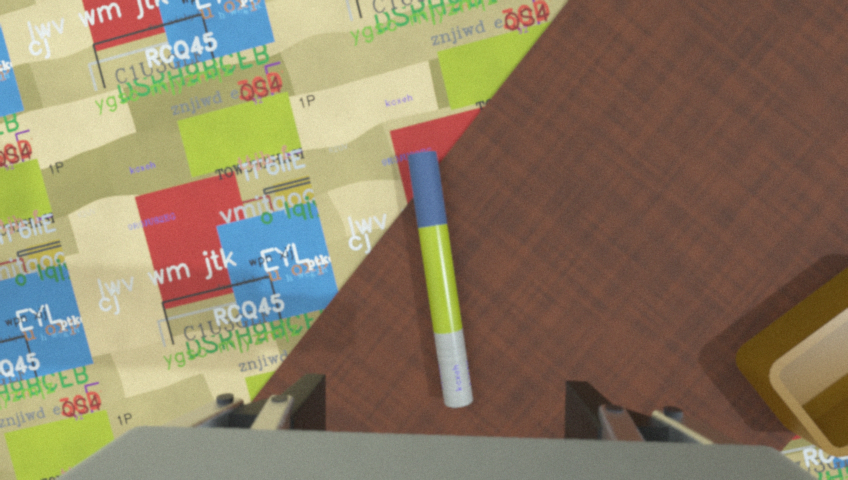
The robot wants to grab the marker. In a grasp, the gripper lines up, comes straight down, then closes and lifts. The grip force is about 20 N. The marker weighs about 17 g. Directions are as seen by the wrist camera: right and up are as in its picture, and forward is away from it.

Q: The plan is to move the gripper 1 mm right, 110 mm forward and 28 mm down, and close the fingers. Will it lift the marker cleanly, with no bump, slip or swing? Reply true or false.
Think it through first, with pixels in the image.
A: Open fingertips: (368, 389) and (508, 393)
Their height above the table: 8 mm
Way in: clear.
The fingers overlap it by 8 mm from their tips.
Width at the pads: 16 mm
Once gripped, the pads press on it head-on.
Weight: about 17 g
Center of mass: (440, 278), 63 mm horizontally from the middle of where it's gripped
The pads can hold that.
Answer: true
